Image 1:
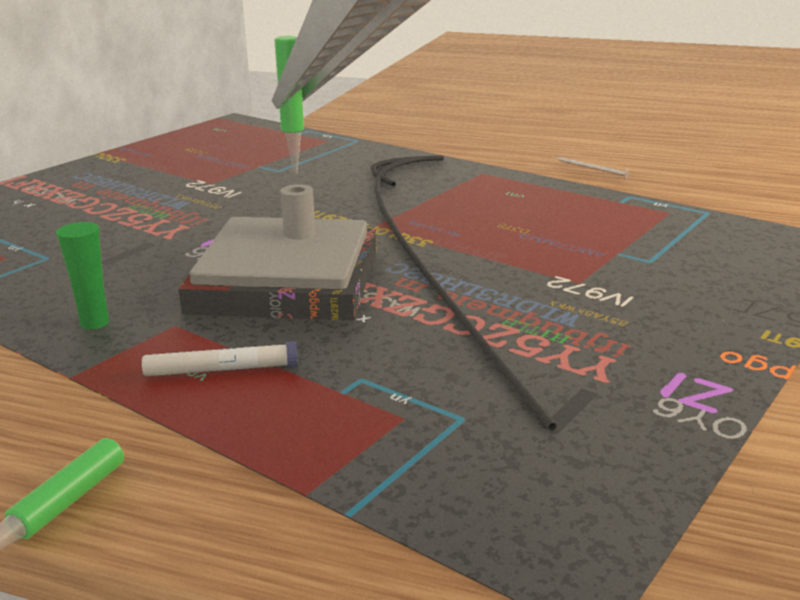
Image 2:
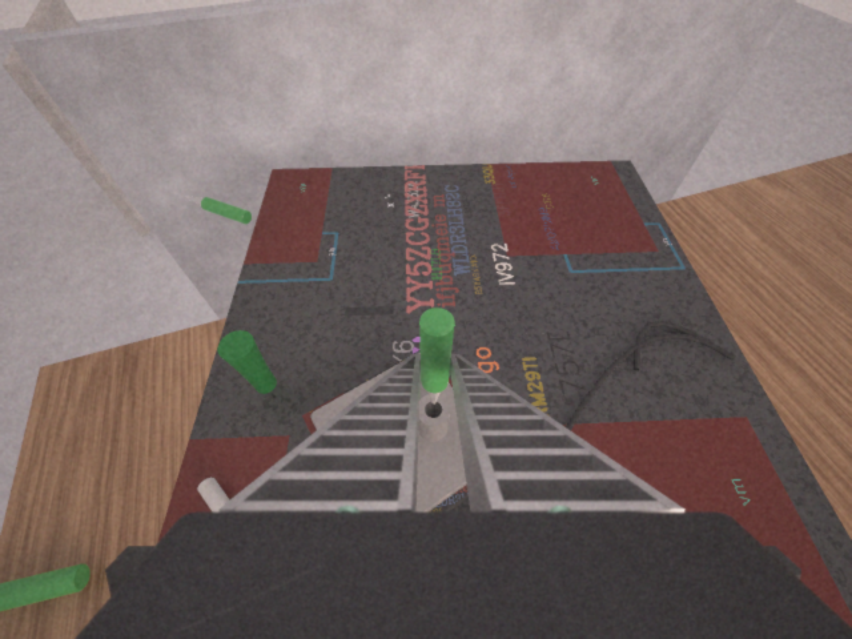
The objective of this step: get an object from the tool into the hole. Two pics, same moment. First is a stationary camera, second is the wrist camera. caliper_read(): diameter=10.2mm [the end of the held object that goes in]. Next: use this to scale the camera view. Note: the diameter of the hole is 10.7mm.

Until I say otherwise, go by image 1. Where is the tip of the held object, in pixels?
(295, 173)

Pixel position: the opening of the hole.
(296, 189)

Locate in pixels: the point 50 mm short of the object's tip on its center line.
(290, 93)

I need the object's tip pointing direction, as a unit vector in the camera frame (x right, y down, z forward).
[0.02, 0.90, 0.44]

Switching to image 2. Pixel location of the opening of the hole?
(433, 409)

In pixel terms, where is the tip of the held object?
(433, 402)

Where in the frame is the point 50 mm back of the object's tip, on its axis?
(435, 360)

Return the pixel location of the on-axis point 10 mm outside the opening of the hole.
(433, 402)

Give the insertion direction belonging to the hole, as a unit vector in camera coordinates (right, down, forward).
[0.00, 0.57, 0.82]

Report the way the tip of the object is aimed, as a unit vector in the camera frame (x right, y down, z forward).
[0.00, 0.57, 0.82]

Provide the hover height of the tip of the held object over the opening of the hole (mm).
11 mm

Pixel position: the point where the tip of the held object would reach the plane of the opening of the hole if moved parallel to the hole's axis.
(433, 409)

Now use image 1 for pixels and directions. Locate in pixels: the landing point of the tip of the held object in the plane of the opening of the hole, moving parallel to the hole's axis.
(296, 189)
